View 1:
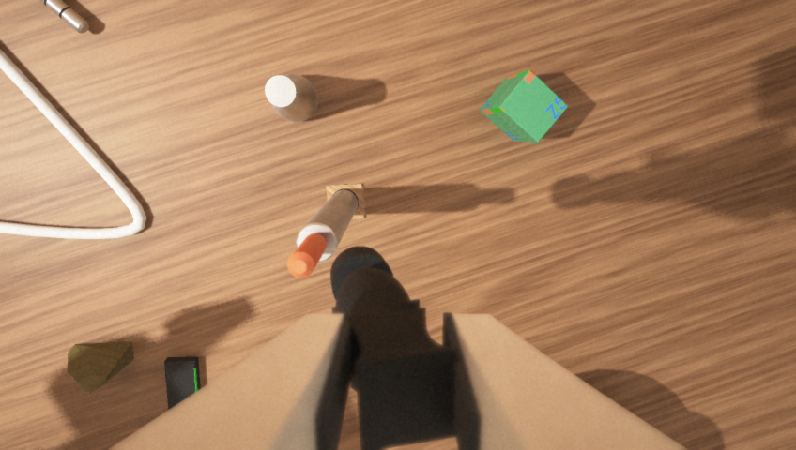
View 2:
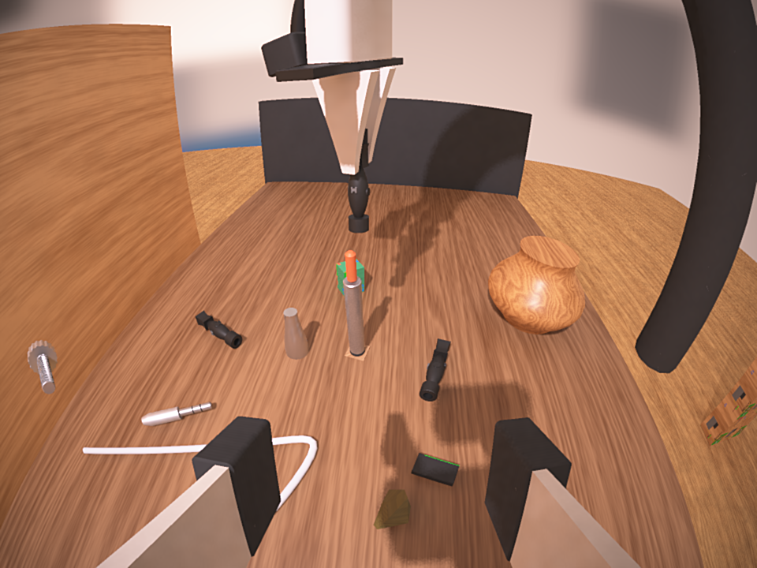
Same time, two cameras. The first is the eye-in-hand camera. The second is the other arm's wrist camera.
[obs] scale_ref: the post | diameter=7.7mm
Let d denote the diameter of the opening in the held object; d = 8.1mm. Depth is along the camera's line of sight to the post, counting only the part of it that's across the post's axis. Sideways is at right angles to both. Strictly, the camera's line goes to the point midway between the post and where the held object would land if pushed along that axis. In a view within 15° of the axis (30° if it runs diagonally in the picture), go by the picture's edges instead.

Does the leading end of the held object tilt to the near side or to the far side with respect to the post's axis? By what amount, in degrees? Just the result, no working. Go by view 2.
Near side, 11°
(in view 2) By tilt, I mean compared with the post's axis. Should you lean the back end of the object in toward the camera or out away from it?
toward
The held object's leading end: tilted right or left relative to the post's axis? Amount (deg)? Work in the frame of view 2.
Left, 1°
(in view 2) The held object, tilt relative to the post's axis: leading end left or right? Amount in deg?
Left, 1°
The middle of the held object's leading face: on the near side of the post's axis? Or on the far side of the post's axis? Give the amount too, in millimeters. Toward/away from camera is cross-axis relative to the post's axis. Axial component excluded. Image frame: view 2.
Far side, 16.0 mm
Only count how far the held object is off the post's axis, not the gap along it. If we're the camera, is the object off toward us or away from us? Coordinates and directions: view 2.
away from us
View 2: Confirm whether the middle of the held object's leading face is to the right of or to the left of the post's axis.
Right
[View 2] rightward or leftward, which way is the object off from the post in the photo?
rightward
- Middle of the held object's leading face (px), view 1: [359, 273]
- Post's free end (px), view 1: [299, 266]
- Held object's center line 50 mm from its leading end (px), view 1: [391, 356]
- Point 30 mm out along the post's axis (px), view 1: [269, 309]
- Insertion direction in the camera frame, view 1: [0.00, -0.21, 0.98]
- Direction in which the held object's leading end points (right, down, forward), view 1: [-0.18, -0.15, 0.97]
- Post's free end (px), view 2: [350, 251]
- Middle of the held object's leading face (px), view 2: [358, 229]
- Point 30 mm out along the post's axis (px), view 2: [347, 214]
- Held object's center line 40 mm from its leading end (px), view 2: [358, 176]
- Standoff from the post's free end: 8.3 mm
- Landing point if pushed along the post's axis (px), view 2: [359, 239]
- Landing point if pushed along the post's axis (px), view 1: [361, 264]
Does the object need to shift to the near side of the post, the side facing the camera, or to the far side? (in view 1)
far
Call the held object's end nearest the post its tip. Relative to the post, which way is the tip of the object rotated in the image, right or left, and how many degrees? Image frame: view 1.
Left, 8 degrees
